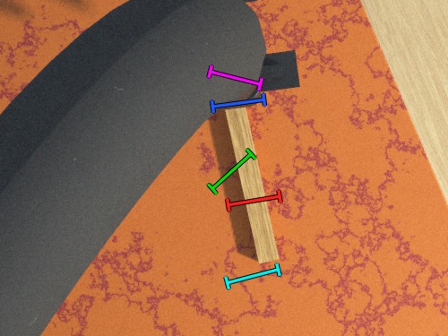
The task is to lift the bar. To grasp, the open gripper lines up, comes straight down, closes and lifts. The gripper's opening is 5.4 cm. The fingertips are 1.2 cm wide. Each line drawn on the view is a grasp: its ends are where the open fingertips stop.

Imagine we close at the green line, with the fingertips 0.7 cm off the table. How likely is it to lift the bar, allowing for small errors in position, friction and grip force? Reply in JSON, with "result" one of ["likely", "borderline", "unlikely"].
{"result": "unlikely"}
